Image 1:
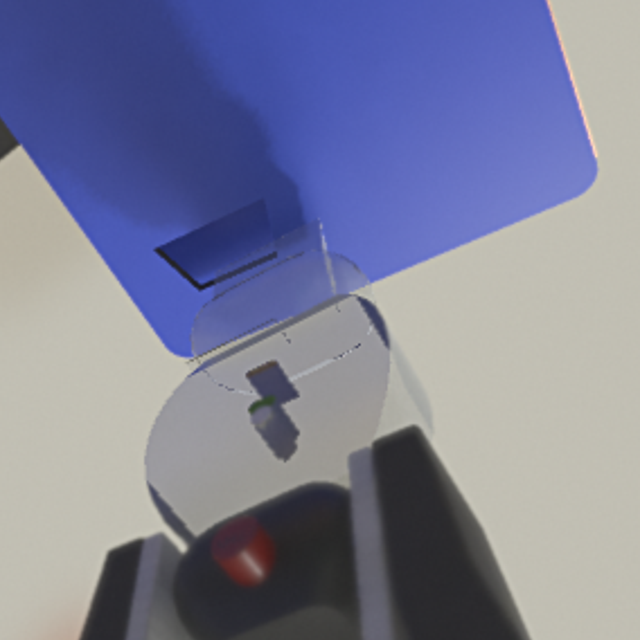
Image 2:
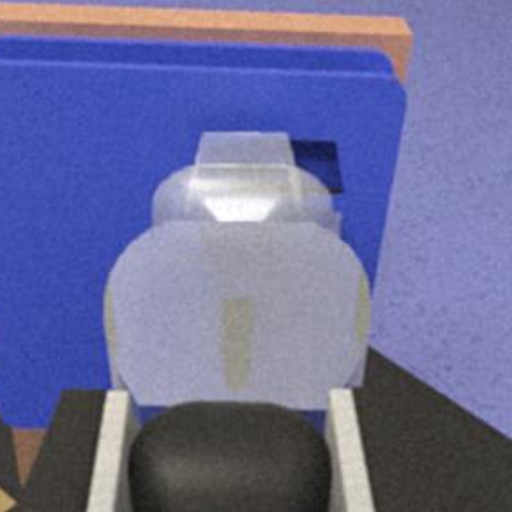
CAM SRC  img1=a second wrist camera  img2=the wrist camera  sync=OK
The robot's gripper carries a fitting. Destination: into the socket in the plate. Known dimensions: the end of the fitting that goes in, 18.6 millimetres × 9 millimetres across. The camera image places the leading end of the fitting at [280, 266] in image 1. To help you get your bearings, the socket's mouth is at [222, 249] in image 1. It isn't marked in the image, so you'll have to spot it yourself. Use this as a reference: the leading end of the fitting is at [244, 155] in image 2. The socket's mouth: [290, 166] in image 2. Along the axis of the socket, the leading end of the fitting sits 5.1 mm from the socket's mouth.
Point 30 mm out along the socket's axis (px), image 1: [210, 357]
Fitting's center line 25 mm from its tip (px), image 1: [283, 349]
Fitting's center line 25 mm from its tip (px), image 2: [240, 243]
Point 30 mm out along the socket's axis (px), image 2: [304, 263]
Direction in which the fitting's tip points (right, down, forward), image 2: [0.05, -0.61, 0.79]
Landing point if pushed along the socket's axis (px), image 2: [244, 142]
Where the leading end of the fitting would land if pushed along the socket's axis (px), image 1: [280, 250]
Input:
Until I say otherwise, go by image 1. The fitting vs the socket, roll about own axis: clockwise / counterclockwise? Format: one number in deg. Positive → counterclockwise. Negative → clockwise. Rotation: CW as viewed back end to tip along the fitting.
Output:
3
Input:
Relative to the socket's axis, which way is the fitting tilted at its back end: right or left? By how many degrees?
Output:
1 deg right
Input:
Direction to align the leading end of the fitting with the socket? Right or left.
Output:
Left
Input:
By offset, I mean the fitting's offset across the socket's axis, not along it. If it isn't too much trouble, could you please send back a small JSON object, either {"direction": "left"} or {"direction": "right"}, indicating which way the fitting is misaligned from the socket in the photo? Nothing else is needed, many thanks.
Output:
{"direction": "right"}
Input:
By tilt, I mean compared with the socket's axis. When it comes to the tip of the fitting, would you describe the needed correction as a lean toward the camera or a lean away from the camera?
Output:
Toward
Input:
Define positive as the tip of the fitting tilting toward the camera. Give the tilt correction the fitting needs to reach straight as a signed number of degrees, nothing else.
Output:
4
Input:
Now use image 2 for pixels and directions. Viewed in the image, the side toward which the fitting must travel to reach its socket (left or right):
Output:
Right
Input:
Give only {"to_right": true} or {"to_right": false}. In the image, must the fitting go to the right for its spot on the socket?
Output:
{"to_right": true}
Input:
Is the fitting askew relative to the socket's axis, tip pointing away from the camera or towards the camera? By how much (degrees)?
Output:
2 deg towards
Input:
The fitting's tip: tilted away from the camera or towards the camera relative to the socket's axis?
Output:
Towards
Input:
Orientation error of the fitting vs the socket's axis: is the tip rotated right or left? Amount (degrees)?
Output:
3 deg right
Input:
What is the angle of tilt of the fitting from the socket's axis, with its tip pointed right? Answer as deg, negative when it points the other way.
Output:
3
